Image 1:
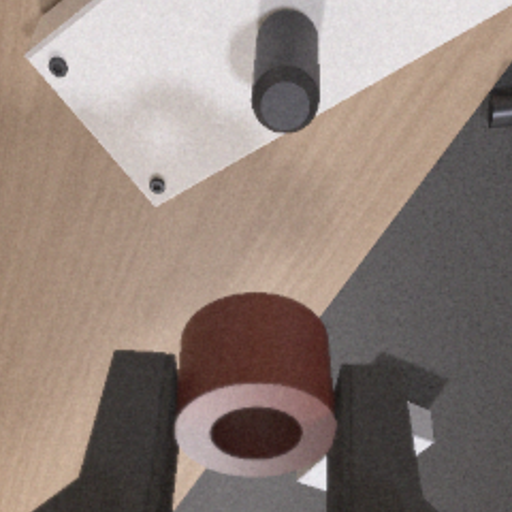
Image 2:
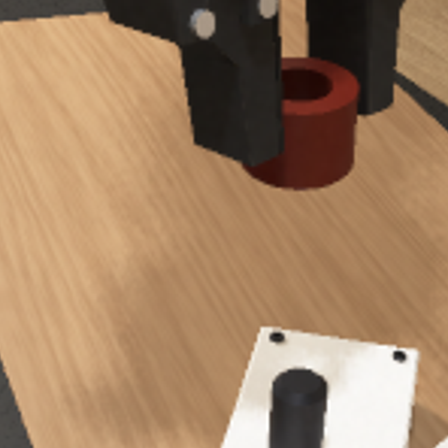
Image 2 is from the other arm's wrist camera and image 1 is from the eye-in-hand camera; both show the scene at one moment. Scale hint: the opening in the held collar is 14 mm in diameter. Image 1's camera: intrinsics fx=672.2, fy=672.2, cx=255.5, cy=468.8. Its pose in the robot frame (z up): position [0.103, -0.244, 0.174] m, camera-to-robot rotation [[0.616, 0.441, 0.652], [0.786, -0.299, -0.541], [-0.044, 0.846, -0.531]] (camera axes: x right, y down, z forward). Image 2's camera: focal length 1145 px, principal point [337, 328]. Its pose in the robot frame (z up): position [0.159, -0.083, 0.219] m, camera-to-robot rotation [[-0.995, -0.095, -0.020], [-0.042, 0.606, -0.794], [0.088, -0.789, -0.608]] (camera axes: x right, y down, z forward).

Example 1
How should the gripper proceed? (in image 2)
Tilt the held collar's tail end 2° to the right and 2° further from the camera, pivoting on its leading end. Move the held collar 5.0 mm to the right and 8.7 mm nearer to the camera. Then slide it straight on.
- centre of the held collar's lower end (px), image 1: [254, 346]
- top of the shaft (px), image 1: [285, 106]
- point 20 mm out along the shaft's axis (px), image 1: [282, 169]
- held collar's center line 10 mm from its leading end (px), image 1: [255, 394]
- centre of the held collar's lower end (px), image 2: [296, 159]
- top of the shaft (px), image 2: [301, 380]
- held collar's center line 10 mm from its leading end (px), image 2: [298, 118]
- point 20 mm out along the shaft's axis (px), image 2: [307, 312]
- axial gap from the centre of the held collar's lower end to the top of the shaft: 53.9 mm
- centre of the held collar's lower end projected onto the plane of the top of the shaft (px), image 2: [282, 355]
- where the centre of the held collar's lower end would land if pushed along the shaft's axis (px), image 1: [266, 151]
